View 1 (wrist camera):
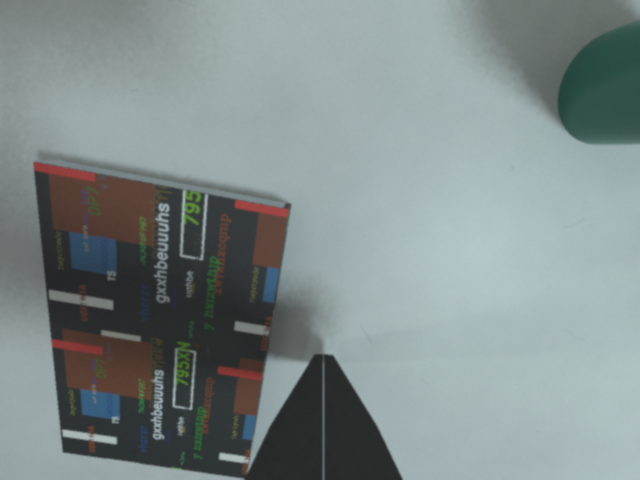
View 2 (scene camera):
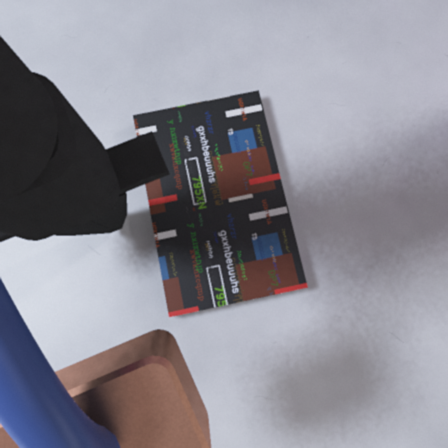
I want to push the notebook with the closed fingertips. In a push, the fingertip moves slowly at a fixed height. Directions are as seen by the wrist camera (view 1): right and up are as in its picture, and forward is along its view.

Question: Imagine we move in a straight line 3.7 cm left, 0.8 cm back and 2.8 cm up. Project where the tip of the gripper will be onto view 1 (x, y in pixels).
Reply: [231, 302]

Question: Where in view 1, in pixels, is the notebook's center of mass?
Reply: [165, 340]

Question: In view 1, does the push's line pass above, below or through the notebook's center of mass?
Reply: Above it

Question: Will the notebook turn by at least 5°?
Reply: Yes

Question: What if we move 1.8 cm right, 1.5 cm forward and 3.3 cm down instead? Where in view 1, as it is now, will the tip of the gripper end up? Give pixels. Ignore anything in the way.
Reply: [361, 420]
